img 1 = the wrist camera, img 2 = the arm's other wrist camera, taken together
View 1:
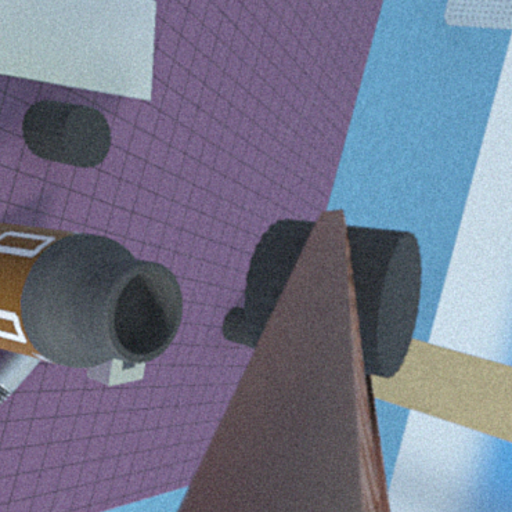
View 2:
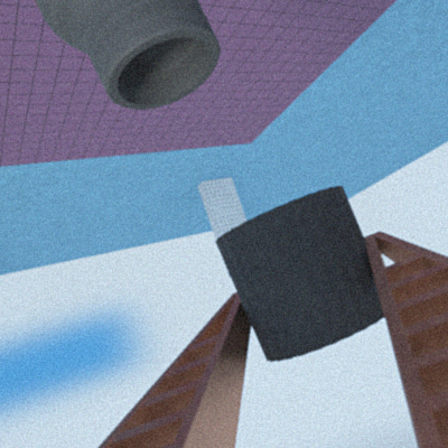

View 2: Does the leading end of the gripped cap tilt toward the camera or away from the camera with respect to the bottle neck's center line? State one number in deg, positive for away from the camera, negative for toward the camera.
-5
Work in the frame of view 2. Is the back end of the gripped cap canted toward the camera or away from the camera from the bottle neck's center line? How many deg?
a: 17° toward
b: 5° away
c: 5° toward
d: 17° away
b
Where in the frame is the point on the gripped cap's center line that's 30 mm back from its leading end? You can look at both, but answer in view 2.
(328, 332)
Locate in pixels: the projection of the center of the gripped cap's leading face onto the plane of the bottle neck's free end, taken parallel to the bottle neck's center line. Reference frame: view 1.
(161, 268)
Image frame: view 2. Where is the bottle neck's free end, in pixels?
(165, 73)
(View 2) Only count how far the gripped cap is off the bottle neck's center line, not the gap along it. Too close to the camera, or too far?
Too far.
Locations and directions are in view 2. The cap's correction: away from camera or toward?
Toward the camera.
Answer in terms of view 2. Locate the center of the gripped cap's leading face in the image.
(278, 215)
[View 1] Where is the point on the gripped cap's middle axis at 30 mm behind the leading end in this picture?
(401, 305)
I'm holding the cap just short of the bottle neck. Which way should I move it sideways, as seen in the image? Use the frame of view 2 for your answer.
Left.
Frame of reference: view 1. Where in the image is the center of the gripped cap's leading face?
(279, 286)
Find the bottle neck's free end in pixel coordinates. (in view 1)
(148, 313)
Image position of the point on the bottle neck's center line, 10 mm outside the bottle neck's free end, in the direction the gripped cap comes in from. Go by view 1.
(177, 319)
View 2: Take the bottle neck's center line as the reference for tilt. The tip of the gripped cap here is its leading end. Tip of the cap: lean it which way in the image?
Left
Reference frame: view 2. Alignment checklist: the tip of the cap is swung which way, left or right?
right
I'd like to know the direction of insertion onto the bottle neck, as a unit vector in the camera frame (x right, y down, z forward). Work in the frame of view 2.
[-0.44, -0.90, 0.05]
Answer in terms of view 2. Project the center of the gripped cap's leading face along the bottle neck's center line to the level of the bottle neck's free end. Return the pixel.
(208, 74)
